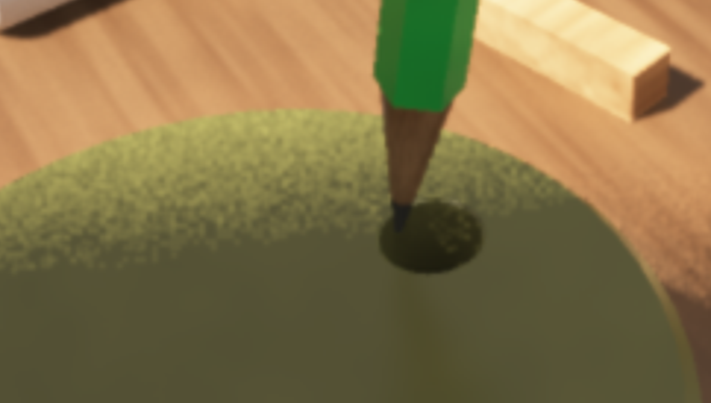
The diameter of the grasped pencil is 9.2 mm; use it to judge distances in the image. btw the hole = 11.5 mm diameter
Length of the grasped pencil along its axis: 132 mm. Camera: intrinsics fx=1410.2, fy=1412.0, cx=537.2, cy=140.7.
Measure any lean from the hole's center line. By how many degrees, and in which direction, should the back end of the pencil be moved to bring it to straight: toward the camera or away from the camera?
5°, away from the camera
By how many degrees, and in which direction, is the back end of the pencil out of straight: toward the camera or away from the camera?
5°, toward the camera
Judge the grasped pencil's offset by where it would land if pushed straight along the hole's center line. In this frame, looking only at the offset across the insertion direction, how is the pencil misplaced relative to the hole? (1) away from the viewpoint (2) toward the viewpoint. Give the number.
2
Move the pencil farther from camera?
Yes
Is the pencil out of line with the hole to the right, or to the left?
left
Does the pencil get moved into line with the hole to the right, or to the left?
right
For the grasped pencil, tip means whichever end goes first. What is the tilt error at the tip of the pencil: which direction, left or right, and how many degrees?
Left, 9°
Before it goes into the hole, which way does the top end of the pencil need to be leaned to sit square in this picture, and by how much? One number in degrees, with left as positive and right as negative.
9°
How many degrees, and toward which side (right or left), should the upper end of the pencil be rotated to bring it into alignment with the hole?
9° to the left
